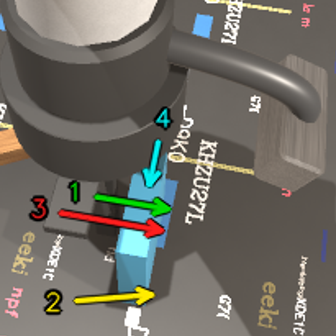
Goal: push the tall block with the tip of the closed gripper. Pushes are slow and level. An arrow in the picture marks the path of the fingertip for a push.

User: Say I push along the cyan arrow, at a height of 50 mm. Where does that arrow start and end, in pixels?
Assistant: From (158, 142) to (149, 184)

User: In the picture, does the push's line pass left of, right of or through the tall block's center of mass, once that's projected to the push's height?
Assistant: Through it

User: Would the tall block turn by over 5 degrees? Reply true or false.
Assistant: false
